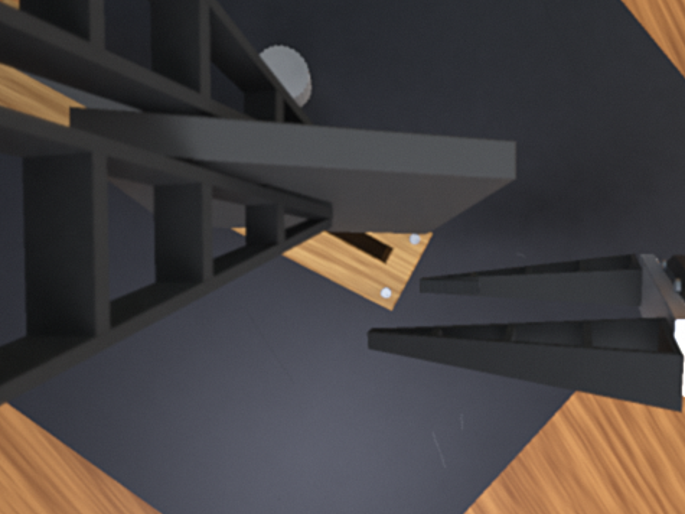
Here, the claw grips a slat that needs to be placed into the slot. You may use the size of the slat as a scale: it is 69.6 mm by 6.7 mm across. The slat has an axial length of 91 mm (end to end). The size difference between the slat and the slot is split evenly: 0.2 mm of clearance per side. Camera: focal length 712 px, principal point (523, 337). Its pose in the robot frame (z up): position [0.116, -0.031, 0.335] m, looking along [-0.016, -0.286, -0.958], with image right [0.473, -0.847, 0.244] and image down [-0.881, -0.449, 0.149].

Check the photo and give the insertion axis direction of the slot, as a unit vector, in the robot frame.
[0.00, 0.00, -1.00]
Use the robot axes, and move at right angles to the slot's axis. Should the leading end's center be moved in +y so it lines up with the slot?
yes
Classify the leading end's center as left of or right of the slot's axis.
right
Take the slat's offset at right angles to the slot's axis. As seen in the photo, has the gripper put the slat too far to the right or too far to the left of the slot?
It has put it too far to the right.
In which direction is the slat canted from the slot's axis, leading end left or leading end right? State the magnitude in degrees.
left, 4°
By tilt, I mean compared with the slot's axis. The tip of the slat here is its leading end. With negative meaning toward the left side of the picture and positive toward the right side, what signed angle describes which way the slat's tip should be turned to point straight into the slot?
+4°
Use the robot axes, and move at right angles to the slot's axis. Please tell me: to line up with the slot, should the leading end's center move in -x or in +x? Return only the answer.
+x
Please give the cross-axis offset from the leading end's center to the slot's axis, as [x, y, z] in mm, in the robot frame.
[1.9, 3.5, 0.0]
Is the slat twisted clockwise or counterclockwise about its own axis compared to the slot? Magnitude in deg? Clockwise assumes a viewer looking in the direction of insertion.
counterclockwise, 27°
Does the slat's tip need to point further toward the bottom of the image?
No
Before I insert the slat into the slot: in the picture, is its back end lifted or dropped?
Lifted
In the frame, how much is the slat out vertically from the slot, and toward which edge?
3.3 mm, toward the bottom edge
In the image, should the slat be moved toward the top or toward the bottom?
Top
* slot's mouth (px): (308, 212)
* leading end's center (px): (304, 218)
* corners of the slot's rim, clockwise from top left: (225, 157), (393, 247), (385, 263), (216, 174)
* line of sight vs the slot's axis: 3°
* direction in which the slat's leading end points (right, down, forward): [-0.31, -0.03, 0.95]
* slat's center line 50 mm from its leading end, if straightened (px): (292, 216)
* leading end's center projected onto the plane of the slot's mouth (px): (314, 221)
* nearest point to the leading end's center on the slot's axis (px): (295, 206)
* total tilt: 8°
